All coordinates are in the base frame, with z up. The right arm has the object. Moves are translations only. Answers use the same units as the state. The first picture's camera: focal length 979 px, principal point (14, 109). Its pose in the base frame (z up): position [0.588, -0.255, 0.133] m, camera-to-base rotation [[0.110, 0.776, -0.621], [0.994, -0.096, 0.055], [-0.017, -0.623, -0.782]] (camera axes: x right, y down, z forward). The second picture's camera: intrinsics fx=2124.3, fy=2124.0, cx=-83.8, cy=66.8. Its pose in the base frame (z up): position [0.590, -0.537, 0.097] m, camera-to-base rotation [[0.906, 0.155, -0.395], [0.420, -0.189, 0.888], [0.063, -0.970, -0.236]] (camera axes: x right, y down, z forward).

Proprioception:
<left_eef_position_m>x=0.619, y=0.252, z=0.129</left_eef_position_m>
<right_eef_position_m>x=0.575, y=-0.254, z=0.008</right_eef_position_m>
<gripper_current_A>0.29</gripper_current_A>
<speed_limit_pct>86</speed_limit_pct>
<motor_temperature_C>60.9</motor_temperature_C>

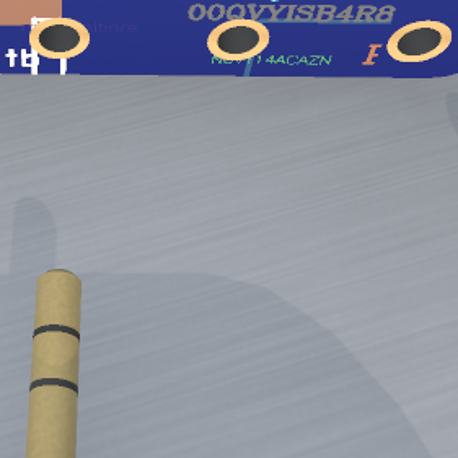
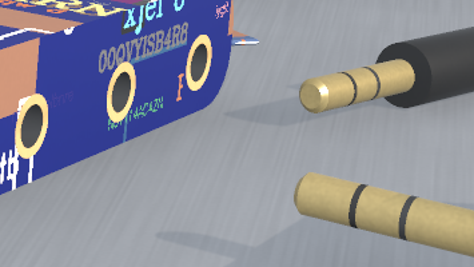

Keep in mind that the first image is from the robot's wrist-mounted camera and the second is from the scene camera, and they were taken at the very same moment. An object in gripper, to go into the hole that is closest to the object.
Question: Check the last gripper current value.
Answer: 0.29 A
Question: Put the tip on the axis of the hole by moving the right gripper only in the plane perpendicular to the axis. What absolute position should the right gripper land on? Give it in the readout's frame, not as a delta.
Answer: x=0.575, y=-0.254, z=0.009
